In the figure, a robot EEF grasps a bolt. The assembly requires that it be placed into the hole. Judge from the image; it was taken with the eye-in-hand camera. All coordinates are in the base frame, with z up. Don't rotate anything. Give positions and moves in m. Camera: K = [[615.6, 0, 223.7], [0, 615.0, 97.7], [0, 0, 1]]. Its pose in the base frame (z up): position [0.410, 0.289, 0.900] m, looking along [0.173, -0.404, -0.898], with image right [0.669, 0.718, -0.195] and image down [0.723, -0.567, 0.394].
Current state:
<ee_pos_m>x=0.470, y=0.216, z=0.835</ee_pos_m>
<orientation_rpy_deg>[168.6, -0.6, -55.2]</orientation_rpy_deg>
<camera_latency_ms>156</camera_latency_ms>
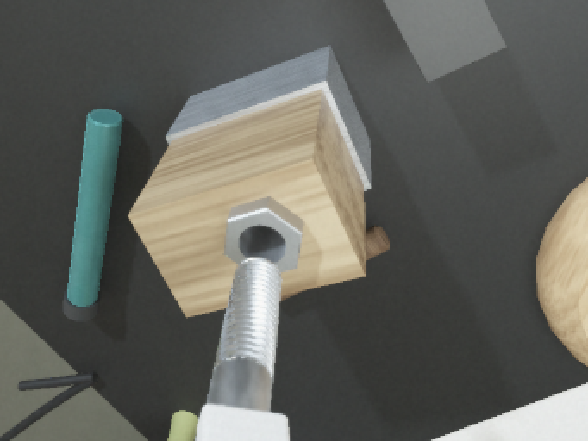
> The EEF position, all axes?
x=0.470, y=0.216, z=0.835

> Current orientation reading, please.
[168.6, -0.6, -55.2]

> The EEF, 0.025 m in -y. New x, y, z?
x=0.470, y=0.191, z=0.835
